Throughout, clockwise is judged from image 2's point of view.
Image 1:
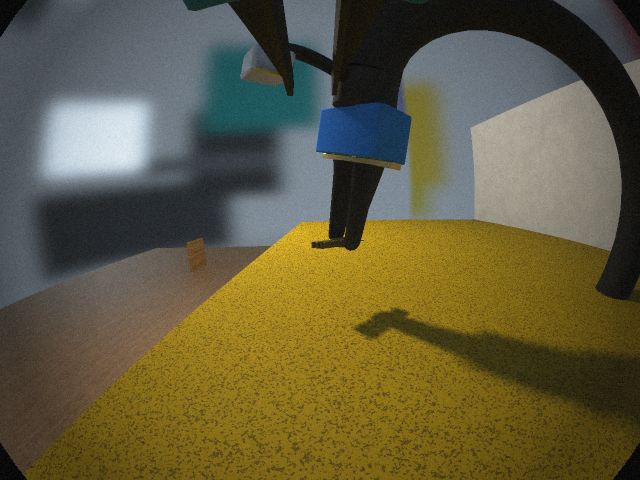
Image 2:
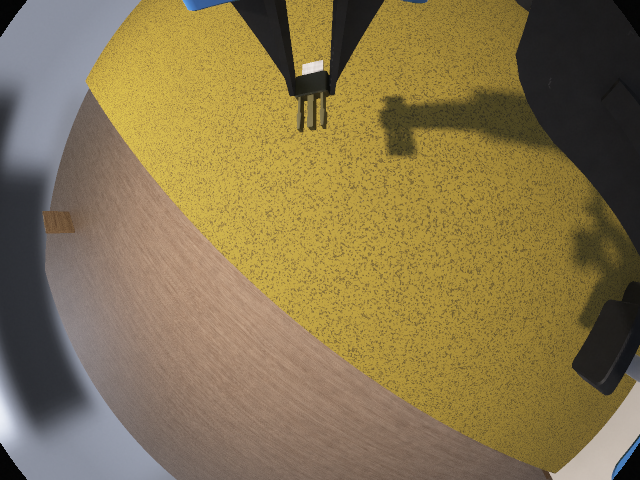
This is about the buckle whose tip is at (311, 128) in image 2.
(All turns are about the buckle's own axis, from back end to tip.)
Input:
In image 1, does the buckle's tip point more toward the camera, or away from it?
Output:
toward
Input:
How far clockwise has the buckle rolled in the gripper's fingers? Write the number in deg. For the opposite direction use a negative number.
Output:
-19
